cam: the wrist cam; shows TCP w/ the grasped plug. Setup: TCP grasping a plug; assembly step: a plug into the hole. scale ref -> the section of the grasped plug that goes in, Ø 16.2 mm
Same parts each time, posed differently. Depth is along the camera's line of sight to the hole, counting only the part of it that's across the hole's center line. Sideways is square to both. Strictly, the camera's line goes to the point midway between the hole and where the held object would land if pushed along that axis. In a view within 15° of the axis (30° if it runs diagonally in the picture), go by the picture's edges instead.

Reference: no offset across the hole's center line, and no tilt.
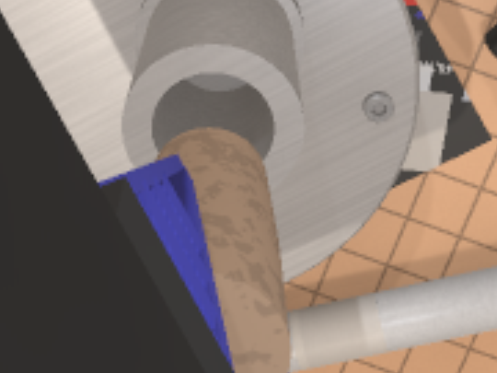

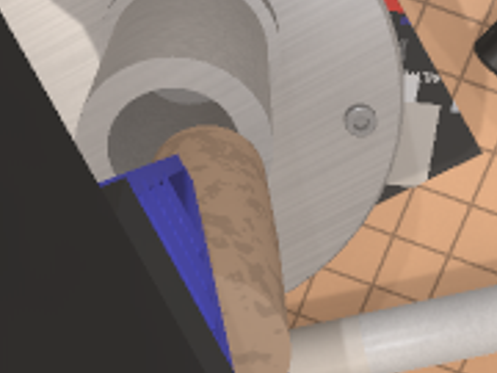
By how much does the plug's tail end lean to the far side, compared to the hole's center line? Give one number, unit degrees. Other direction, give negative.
1

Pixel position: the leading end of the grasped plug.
[207, 176]

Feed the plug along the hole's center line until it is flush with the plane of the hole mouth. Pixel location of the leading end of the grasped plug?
[209, 162]

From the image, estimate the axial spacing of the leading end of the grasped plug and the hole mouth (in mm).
3 mm

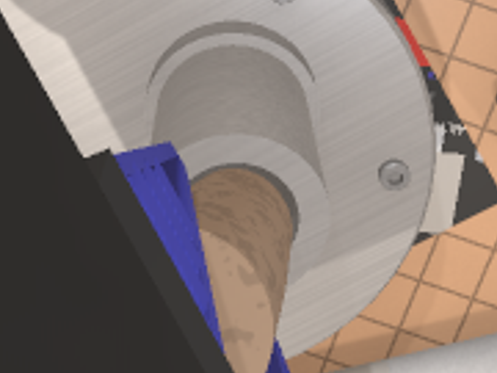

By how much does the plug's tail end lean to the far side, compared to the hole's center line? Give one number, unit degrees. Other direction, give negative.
-18

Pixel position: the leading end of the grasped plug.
[235, 227]

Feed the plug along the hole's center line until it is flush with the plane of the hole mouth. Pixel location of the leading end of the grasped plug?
[234, 198]

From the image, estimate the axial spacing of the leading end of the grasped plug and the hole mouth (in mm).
6 mm

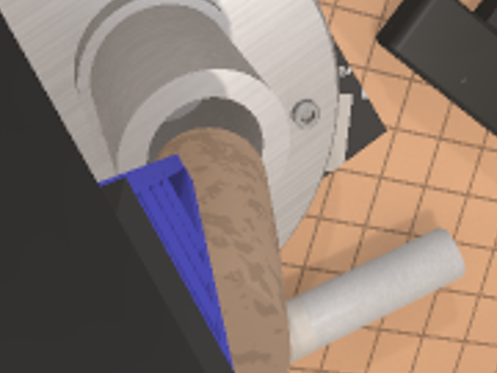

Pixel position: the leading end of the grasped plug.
[209, 179]

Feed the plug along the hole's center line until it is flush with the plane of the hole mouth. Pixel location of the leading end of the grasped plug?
[184, 130]

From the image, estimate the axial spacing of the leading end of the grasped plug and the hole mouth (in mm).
13 mm

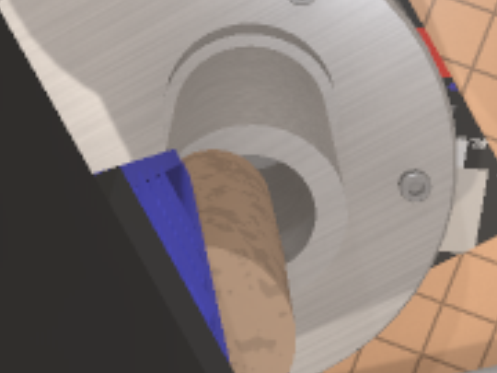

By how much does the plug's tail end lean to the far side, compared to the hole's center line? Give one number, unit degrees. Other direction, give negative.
-6

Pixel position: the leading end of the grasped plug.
[213, 205]

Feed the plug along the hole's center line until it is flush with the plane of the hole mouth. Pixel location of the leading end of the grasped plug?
[215, 185]

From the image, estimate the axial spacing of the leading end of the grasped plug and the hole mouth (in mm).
5 mm

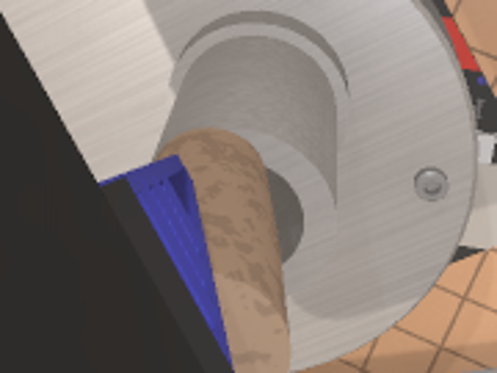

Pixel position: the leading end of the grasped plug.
[209, 179]

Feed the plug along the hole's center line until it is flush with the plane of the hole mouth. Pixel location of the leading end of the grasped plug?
[210, 175]

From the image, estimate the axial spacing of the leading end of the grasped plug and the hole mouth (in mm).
1 mm

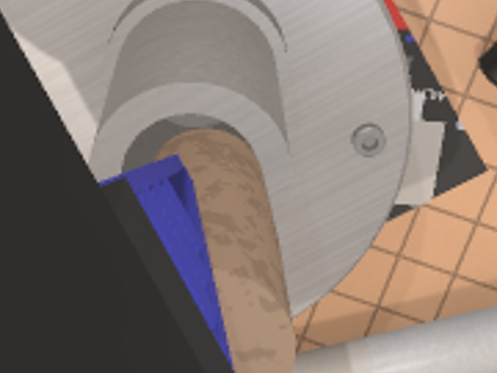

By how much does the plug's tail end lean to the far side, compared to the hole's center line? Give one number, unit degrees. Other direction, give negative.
0

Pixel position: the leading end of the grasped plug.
[205, 180]

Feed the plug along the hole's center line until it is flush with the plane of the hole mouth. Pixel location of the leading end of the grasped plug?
[205, 180]

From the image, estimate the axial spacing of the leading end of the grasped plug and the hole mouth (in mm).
0 mm

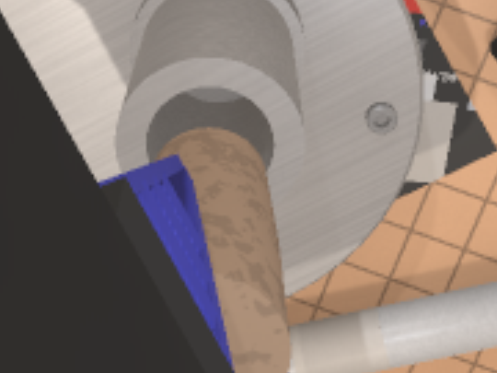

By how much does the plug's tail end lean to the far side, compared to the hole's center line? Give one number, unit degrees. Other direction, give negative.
0

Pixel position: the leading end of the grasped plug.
[209, 179]

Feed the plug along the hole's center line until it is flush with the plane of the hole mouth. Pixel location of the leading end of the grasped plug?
[211, 146]

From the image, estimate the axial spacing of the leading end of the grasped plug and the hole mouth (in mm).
7 mm
